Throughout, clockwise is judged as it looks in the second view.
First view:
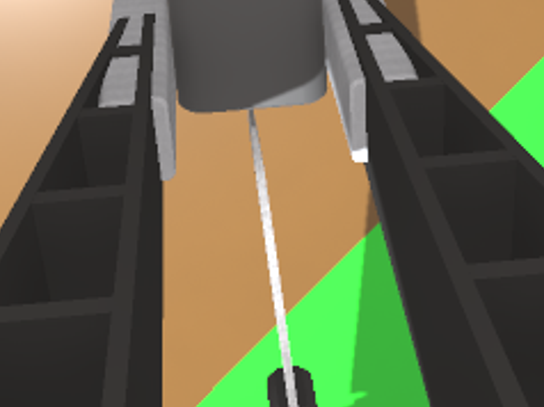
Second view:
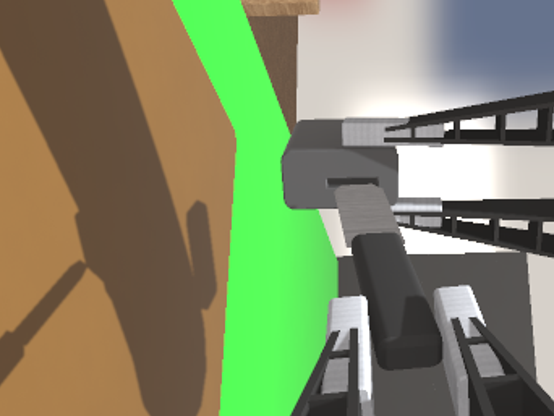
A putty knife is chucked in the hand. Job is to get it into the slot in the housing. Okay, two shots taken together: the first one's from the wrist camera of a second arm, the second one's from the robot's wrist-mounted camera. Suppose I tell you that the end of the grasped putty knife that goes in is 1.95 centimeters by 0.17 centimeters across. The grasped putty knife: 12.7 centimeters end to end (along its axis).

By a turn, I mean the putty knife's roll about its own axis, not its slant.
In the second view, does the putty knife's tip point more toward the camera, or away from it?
Away

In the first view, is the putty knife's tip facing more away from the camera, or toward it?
Toward
